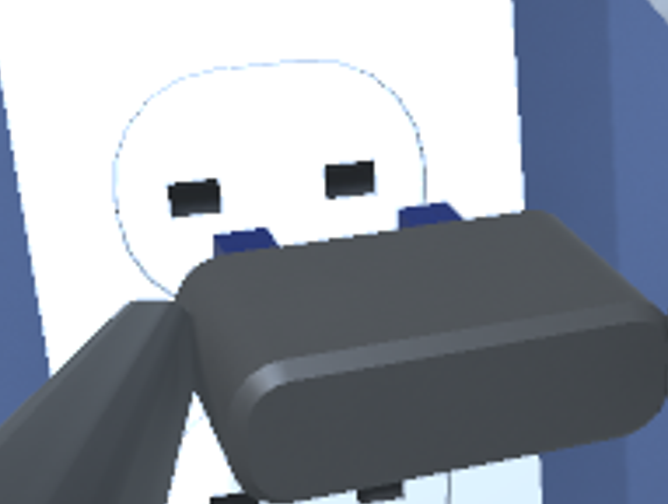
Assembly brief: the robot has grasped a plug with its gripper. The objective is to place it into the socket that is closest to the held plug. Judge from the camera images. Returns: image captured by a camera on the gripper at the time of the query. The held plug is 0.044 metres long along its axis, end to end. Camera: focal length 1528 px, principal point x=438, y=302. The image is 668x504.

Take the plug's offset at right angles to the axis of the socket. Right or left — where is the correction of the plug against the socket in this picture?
Left
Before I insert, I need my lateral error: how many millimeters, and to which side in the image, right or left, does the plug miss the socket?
4 mm, right
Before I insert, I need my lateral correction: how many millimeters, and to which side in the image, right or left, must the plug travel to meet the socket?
4 mm, left
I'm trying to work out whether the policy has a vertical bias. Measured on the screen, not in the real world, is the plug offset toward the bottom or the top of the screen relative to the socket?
Top
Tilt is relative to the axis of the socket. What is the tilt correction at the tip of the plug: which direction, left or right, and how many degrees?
Right, 10°
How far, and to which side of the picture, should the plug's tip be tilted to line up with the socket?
10° to the right
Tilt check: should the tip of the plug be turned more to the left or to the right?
right
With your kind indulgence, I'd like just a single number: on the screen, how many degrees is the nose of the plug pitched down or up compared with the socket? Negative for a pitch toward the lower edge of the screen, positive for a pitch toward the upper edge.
+8°
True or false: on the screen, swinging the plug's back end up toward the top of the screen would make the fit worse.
False
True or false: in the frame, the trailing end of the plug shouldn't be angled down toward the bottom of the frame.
True
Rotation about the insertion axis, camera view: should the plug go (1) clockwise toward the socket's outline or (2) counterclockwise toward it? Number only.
2
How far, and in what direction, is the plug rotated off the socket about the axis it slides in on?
2 degrees clockwise
